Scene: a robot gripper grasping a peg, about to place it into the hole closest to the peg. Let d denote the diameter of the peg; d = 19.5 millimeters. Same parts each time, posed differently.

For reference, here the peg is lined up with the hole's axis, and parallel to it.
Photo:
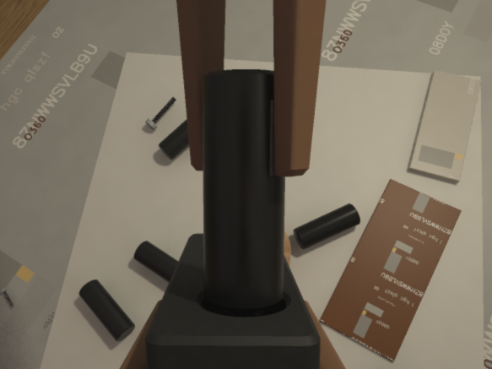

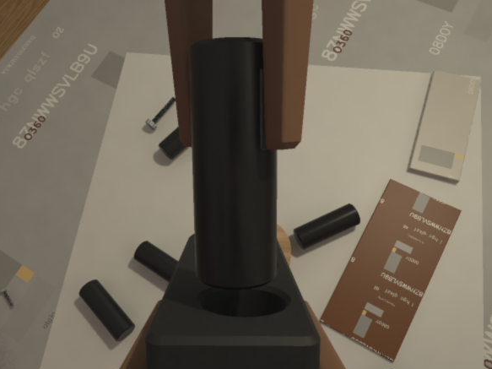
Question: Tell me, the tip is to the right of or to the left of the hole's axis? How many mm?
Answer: Left, 2 mm

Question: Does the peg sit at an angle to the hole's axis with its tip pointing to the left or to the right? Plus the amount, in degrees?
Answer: Right, 1°

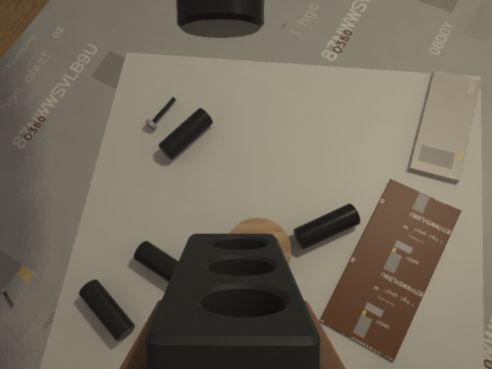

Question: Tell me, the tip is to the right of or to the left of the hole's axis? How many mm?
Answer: Left, 5 mm

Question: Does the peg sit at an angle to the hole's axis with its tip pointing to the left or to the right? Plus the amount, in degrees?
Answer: 0°

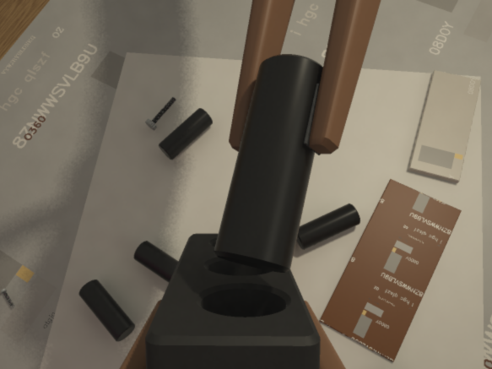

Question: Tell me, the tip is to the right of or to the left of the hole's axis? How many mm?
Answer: Right, 2 mm

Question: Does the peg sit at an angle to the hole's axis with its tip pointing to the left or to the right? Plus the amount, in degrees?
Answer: Left, 13°

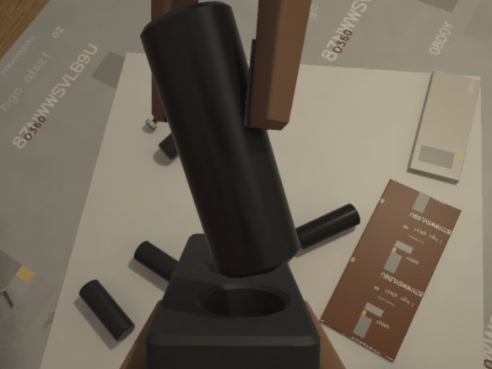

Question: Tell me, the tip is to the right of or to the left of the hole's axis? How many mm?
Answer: Right, 4 mm

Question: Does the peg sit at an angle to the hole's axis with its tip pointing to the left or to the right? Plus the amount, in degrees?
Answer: Right, 17°

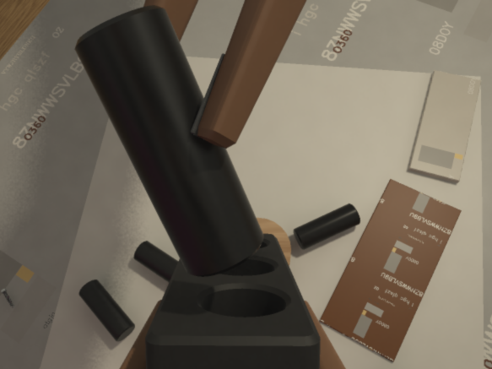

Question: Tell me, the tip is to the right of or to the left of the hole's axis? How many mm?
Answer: Left, 4 mm

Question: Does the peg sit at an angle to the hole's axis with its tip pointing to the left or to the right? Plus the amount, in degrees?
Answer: Right, 23°

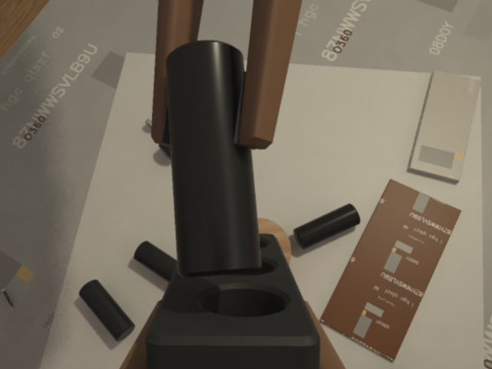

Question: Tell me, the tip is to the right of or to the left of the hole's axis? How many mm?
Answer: Left, 6 mm

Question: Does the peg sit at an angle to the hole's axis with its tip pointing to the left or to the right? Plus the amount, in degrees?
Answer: Right, 5°
